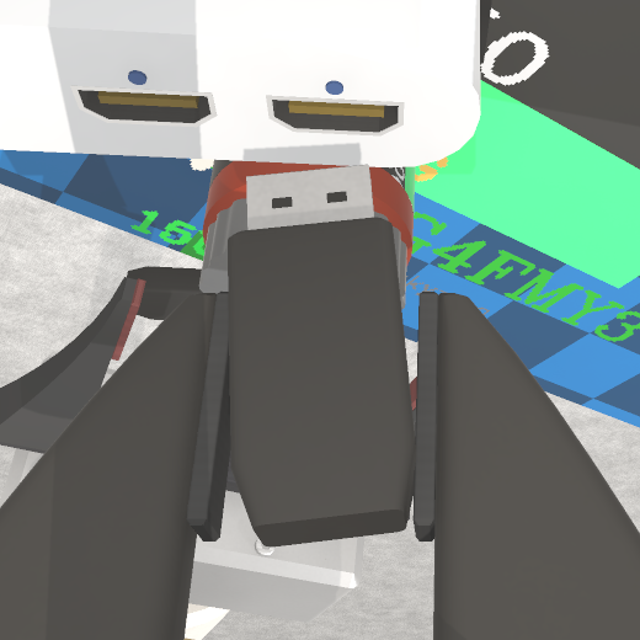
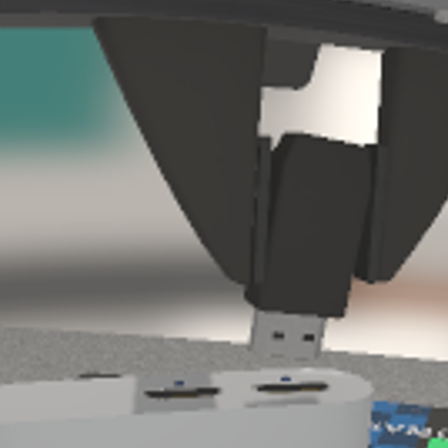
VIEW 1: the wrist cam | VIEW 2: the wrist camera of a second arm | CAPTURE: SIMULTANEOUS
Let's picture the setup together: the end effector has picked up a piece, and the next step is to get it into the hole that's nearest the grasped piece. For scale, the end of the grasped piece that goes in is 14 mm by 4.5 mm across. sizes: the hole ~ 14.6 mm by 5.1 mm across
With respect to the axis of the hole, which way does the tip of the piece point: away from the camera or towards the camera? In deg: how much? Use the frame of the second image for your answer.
1.8 degrees towards
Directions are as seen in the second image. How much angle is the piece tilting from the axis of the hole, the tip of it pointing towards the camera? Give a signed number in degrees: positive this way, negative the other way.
1.8
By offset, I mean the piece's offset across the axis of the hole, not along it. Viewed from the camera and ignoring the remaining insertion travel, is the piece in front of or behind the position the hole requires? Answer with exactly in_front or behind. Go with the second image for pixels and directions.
in_front
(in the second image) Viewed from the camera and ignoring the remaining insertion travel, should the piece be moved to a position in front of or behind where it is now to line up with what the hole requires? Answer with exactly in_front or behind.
behind
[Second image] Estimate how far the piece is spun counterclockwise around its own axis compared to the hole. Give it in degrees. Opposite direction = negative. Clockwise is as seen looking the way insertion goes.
4.4
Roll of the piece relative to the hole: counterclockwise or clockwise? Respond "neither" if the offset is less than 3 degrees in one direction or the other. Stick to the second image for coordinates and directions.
counterclockwise
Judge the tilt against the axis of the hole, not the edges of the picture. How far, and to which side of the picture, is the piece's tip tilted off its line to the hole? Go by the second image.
6.8° to the left
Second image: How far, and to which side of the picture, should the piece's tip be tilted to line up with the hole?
6.8° to the right
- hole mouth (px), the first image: (336, 116)
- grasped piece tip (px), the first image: (310, 180)
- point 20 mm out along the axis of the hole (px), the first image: (324, 261)
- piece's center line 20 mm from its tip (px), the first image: (319, 332)
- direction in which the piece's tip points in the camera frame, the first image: [-0.12, -0.88, 0.46]
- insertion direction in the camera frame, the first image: [0.00, -0.88, 0.48]
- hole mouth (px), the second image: (293, 388)
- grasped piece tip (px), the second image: (285, 355)
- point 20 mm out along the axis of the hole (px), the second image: (298, 288)
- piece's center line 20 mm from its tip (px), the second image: (304, 252)
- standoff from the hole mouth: 8 mm
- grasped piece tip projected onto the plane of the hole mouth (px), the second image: (283, 392)
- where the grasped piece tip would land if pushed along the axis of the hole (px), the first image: (314, 128)
